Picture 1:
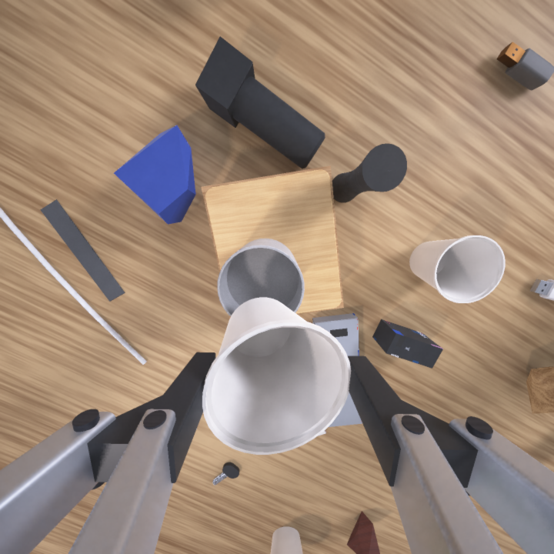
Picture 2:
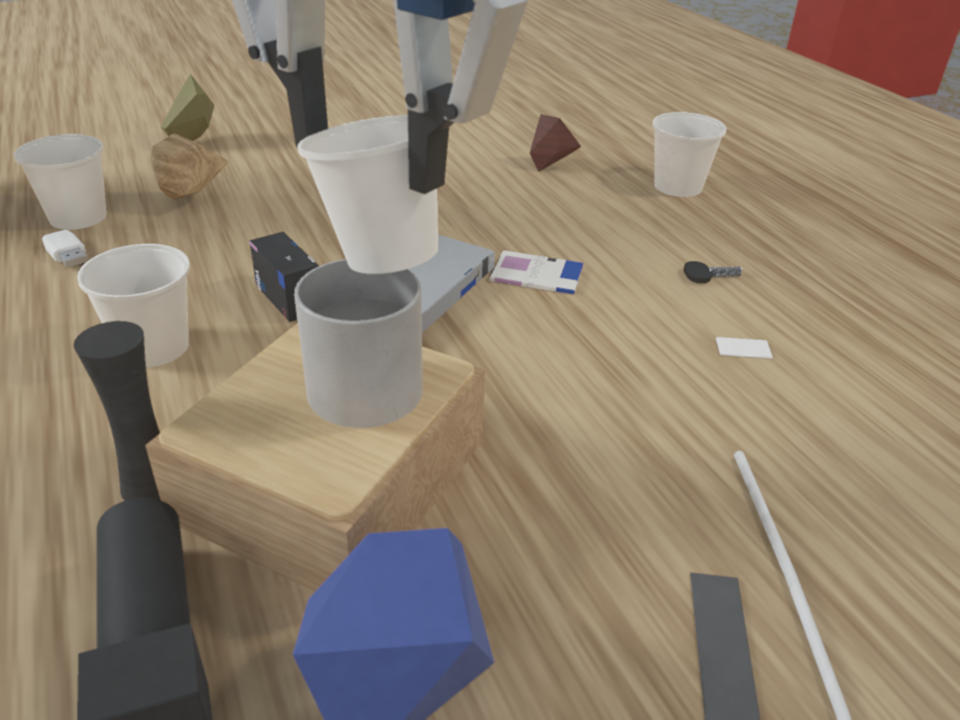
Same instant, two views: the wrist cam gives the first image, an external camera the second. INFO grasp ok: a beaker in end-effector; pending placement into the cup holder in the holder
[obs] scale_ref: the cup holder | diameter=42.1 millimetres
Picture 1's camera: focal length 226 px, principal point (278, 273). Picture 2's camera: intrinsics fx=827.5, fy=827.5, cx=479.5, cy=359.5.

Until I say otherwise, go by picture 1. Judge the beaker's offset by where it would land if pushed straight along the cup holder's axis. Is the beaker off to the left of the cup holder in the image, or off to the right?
It's off to the right.
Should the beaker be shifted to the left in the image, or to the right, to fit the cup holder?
It should be shifted to the left.
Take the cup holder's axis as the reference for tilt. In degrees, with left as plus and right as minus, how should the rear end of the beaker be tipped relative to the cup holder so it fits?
+12°
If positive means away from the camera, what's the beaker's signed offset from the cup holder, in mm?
+19 mm
